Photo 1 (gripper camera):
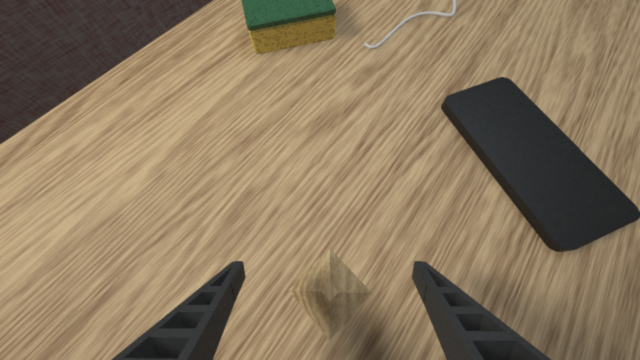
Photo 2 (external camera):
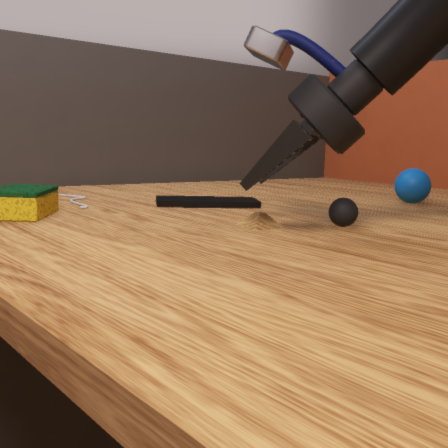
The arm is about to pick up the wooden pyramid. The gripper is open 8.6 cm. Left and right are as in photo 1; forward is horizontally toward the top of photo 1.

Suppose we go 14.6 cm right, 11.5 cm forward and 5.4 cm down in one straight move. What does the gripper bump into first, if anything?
The phone
